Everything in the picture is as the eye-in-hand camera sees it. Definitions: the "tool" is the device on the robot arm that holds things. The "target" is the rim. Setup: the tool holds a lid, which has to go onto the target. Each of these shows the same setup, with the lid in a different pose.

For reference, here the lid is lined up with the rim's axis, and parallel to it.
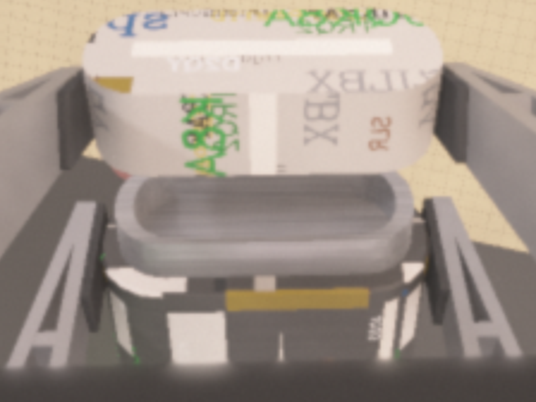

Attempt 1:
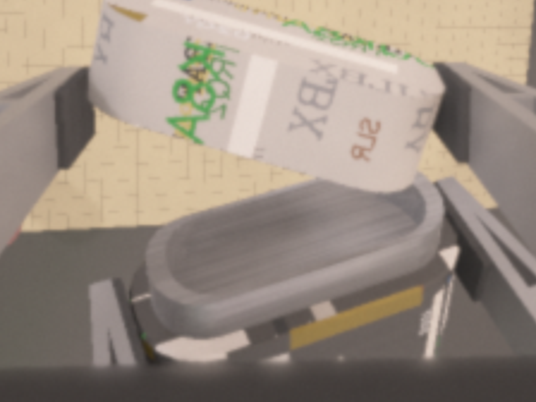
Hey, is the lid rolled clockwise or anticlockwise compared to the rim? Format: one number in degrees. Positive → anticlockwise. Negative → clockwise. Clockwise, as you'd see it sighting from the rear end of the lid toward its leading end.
-31
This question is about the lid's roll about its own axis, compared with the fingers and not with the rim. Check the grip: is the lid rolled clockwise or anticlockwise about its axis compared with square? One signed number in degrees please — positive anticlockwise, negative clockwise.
-9
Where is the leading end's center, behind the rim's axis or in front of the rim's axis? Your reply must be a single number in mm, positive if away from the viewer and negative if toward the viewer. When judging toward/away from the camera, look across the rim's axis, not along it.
6.1
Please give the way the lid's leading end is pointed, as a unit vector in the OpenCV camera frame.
[-0.25, 0.91, 0.33]

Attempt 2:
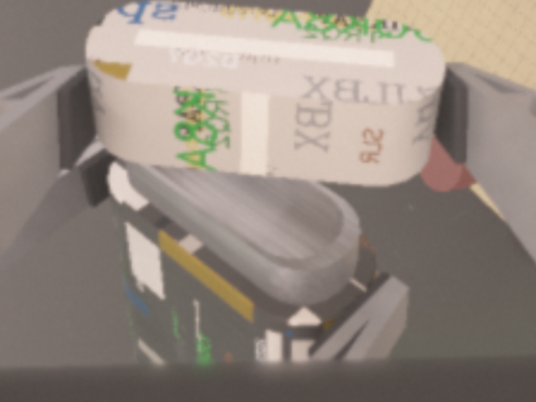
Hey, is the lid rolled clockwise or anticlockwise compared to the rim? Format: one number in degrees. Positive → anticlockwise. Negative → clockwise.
37
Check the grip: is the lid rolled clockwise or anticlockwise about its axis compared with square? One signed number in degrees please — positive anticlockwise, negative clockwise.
-7
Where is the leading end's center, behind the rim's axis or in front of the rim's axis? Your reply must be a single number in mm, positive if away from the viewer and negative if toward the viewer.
-7.2
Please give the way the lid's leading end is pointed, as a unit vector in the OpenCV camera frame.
[-0.04, 0.81, 0.59]

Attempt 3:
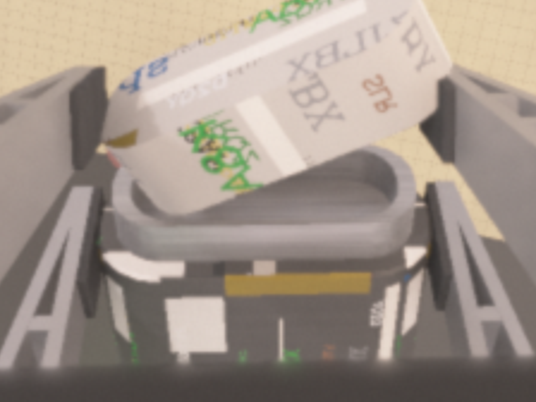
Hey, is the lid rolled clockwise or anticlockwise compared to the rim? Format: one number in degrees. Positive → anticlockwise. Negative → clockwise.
0
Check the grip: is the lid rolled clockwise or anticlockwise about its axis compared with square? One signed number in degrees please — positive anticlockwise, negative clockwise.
0
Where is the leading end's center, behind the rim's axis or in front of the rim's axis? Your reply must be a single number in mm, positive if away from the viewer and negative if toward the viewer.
0.3
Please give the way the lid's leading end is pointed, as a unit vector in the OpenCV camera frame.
[0.45, 0.72, 0.53]
